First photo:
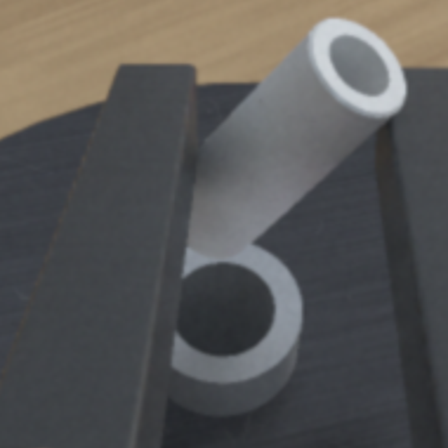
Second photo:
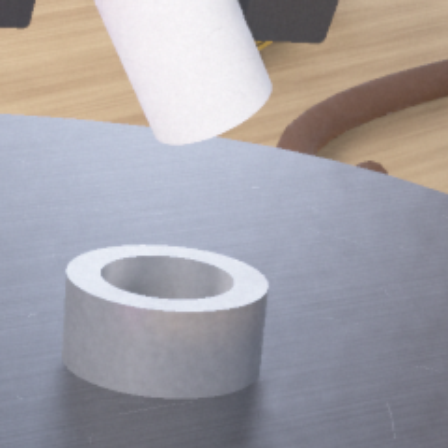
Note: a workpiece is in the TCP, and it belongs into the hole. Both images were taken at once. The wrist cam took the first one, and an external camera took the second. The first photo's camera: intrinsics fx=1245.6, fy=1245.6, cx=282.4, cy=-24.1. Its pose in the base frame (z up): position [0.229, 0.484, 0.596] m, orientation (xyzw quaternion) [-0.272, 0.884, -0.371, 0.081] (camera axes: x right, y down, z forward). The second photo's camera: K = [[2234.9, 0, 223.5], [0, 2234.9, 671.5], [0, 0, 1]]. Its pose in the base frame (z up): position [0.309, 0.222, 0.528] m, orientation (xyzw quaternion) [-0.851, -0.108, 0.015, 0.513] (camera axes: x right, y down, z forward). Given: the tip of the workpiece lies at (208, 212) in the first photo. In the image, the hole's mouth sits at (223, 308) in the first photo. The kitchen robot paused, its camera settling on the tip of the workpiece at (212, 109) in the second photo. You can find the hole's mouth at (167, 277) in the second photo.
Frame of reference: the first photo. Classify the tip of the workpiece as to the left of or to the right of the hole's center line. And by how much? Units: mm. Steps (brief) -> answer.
Leading end at (208, 212), hole at (223, 308)
Gap along the axis ≈ 16.4 mm
Pushed straight in, it lands at (206, 288)
Its miss has a component of 17.5 px to the left
Scale that way ≈ 8.33 px/mm
Offset = 17.5 / 8.33 = 2.1 mm
Answer: Left, 2.1 mm
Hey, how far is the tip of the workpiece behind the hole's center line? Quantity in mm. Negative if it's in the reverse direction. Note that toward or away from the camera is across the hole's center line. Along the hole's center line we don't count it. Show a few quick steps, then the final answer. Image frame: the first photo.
The first photo: leading end at (208, 212), hole at (223, 308)
The second photo: leading end at (212, 109), hole at (167, 277)
Let g be the gap along the axis, d the offset away from the first photo's camera, and s the offset to the right in the first photo
s ≈ -2.1 mm
In the first photo it looks 10.3 mm out along the axis: 0.49 g + 0.87 d + 0.01 s = 10.3
In the second photo it looks 15.1 mm out along the axis: 0.95 g - 0.29 d - 0.12 s = 15.1
Solving: g = 16.4 mm, d = 2.6 mm
Answer: +2.6
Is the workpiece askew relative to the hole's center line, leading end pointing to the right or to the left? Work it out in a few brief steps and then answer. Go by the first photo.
Leading end at (208, 212)
20 mm back along its center line: (305, 118)
If it were straight, that would be at (211, 99)
The difference has a component of 94.6 px to the right
At about 9.92 px/mm, that's 94.6 / 9.92 = 9.5 mm
Its top leans asin(9.5 / 20) = 28° that way, so its leading end points to the left
Answer: Left
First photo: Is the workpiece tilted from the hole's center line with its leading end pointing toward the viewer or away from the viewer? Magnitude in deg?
0°
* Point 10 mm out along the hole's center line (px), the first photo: (225, 263)
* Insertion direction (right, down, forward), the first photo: [-0.06, 0.70, 0.71]
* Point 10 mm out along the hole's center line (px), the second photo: (175, 172)
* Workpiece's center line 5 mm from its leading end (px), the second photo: (191, 59)
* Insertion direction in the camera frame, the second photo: [-0.08, 0.88, 0.47]
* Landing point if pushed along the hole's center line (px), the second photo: (198, 284)
